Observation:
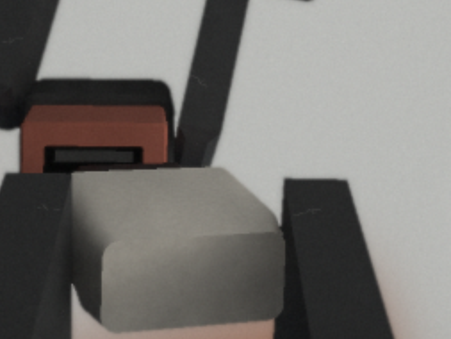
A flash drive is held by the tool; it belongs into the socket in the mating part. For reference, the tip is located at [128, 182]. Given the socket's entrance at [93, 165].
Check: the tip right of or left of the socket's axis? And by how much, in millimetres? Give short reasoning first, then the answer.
Tip at [128, 182], socket at [93, 165]
Gap along the axis ≈ 6.4 mm
Pushed straight in, it lands at [128, 170]
Its miss has a component of 34.7 px right
Scale that way ≈ 8.15 px/mm
Offset = 34.7 / 8.15 = 4.3 mm
Answer: right, 4.3 mm

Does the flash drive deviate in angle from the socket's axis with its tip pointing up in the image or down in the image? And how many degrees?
up, 1 degree

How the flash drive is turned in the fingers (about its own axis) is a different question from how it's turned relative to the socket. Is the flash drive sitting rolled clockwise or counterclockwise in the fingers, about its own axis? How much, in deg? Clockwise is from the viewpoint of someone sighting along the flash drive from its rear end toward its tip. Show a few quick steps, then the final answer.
Across its tip, its midline runs from [77, 184] to [177, 180]
Square in the fingers, that would run from [77, 184] to [177, 180]
So it's rolled about 0°
Answer: 0 degrees

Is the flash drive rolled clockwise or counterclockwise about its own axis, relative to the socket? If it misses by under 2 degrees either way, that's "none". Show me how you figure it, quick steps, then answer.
Across its tip, its midline runs from [77, 184] to [177, 180]
Matched to the socket, that would run from [77, 184] to [177, 180]
So it's rolled about 0°
Answer: none
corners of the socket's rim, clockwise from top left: [43, 145], [144, 146], [143, 184], [42, 184]
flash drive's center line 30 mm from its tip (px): [183, 263]
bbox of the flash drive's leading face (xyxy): [76, 161, 178, 203]
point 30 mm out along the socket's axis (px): [82, 233]
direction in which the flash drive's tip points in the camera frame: [-0.30, -0.07, 0.95]
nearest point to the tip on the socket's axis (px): [91, 176]
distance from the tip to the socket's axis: 4.3 mm
